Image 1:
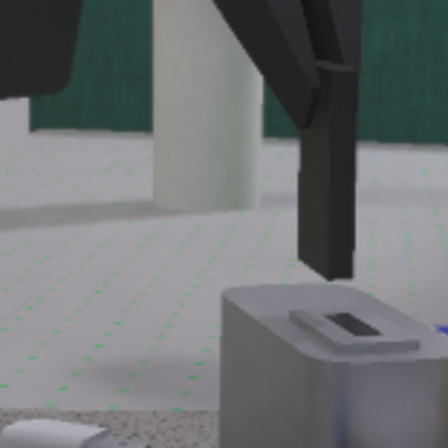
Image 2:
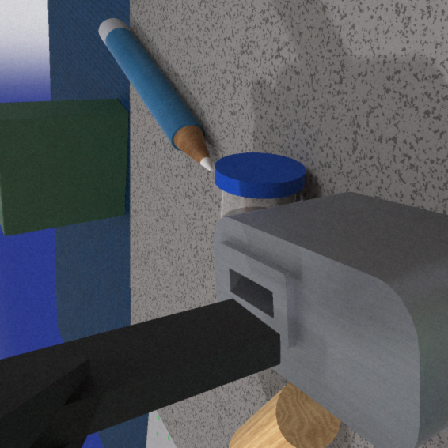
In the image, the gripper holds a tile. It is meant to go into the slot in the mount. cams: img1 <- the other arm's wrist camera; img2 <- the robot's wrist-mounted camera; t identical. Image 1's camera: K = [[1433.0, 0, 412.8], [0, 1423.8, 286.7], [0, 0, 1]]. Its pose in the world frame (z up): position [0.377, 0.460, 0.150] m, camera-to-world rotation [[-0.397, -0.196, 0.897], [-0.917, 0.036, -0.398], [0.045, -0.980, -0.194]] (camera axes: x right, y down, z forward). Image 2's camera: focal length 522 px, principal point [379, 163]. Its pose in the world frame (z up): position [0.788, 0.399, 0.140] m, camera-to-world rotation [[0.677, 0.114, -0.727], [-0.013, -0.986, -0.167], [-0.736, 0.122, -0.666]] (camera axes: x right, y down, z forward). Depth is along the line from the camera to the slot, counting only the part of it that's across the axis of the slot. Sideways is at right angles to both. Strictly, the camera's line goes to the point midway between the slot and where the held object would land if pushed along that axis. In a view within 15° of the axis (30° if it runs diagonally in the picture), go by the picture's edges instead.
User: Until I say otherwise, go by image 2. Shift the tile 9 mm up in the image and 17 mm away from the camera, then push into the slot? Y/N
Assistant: No. Tilt the tile's tail end 2.9° down in the image, pivoting on its tip. Then make that move, and guide it straight in.
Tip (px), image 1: [325, 269]
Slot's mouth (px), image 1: [352, 324]
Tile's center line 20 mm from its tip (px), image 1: [326, 186]
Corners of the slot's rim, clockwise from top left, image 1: [320, 314], [348, 313], [385, 334], [356, 336]
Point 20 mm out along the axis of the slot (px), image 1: [355, 237]
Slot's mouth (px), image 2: [250, 291]
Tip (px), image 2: [255, 328]
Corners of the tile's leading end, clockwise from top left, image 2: [233, 298], [280, 334], [281, 363], [234, 324]
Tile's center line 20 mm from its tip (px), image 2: [162, 357]
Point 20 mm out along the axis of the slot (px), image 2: [173, 316]
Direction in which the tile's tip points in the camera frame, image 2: [0.76, -0.08, 0.64]
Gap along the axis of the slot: 9 mm
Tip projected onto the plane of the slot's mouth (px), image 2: [290, 315]
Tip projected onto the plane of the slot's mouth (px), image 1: [323, 306]
